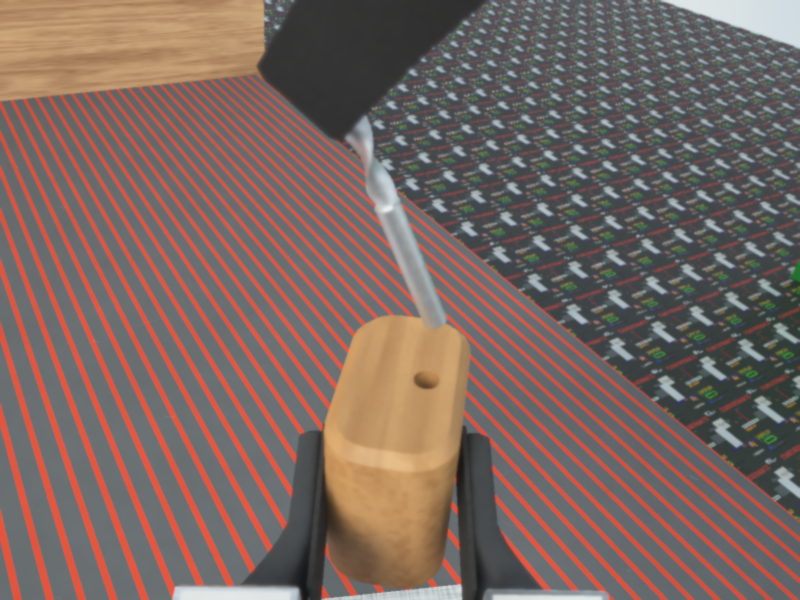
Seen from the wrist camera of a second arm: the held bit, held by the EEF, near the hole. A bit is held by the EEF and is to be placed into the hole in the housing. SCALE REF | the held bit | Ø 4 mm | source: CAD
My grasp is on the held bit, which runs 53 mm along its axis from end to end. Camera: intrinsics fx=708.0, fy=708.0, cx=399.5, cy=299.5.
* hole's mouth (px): [426, 380]
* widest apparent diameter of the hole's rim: 27 px
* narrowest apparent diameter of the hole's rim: 18 px
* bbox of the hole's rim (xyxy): [413, 371, 439, 389]
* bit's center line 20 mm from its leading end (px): [394, 222]
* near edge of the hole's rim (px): [425, 389]
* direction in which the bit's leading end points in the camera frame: [0.33, 0.75, 0.57]
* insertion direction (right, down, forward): [-0.04, 0.80, 0.59]
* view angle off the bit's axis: 52.3°
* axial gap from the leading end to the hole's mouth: 12.0 mm
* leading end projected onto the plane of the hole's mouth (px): [431, 376]

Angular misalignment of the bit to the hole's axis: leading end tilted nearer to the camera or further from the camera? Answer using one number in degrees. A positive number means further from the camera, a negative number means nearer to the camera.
3.1

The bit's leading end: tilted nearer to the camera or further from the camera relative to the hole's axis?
further

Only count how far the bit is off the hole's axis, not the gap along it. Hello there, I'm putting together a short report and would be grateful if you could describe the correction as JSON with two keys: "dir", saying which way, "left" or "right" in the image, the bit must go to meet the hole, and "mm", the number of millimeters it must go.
{"dir": "left", "mm": 0.7}

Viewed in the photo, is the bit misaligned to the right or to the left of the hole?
Right

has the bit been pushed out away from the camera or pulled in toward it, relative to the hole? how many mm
pushed out away from the camera, 0.9 mm

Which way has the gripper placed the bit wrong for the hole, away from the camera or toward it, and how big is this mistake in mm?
Away from the camera, 0.9 mm.

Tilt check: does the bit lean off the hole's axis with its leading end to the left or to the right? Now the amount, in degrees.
21.8° right

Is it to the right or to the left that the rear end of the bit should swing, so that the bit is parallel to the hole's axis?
right
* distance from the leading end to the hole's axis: 1.1 mm
